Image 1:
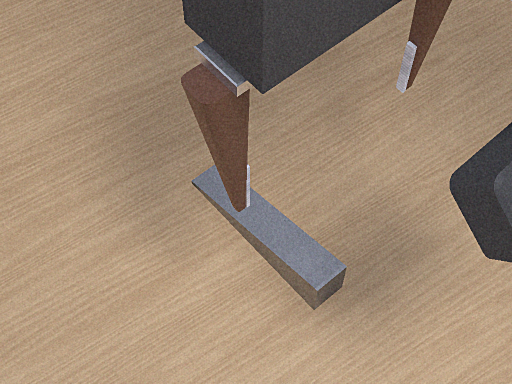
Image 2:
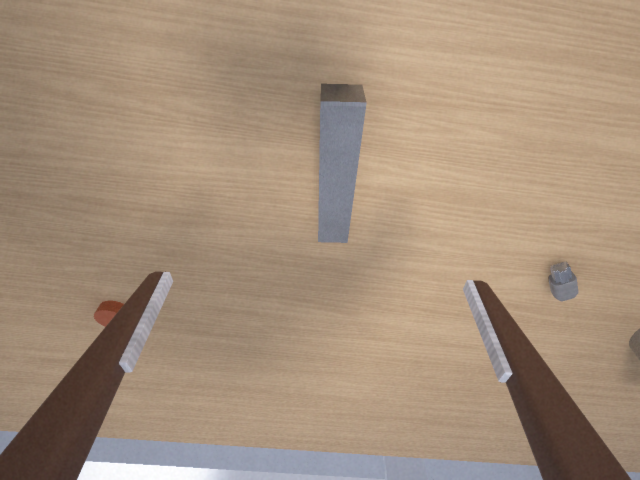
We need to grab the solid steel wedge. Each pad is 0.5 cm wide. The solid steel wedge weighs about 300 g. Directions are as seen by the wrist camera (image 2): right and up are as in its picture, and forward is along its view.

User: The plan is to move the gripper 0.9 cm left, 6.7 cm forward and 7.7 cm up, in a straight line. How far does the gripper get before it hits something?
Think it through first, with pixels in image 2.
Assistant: Path of the gripper's tip: (318, 279) to (301, 119)
Height above the table: 11.9 cm to 1.9 cm
Nothing is in the way.
Answer: All the way

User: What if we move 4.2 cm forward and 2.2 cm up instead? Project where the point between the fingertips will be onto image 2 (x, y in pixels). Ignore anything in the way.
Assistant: (318, 220)

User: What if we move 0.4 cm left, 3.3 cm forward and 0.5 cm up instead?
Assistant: (309, 258)

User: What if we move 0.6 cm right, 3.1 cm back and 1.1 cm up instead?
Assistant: (340, 248)

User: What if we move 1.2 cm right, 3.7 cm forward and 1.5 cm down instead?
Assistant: (345, 304)

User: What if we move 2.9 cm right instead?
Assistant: (404, 280)

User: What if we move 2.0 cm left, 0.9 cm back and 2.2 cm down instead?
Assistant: (251, 356)

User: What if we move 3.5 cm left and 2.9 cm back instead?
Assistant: (174, 293)

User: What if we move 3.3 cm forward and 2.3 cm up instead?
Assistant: (318, 216)
